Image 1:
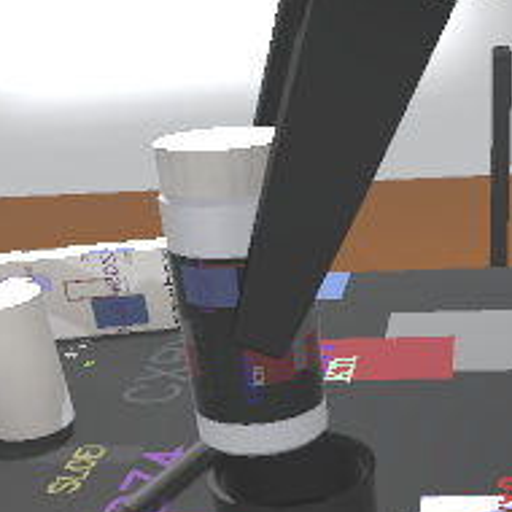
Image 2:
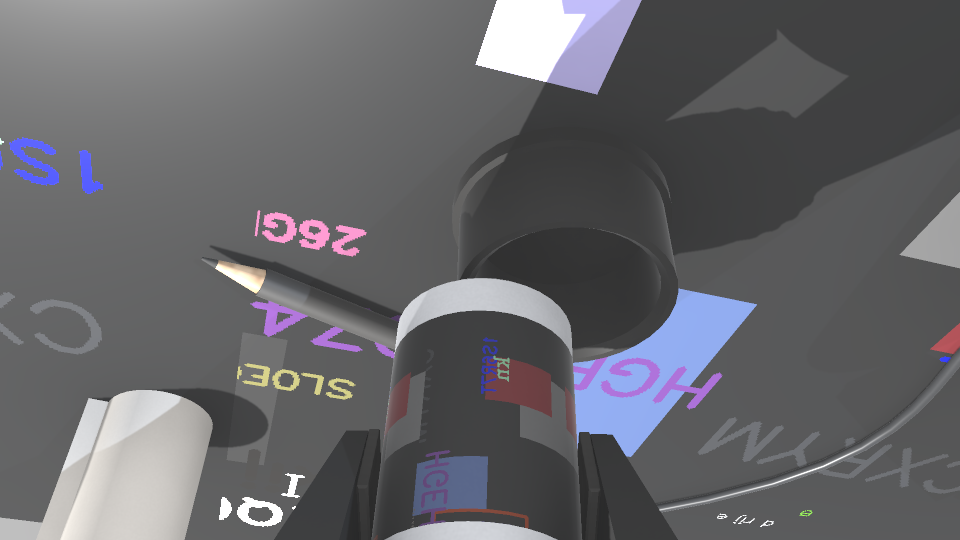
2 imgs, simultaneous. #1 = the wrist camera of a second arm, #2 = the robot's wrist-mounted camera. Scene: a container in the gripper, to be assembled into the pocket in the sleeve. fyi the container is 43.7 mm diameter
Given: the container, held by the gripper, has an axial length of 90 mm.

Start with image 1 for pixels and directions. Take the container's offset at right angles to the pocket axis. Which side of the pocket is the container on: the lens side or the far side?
the far side
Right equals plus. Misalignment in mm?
-7.4 mm
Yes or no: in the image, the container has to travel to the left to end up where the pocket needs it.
No
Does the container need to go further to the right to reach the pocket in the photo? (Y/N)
Y
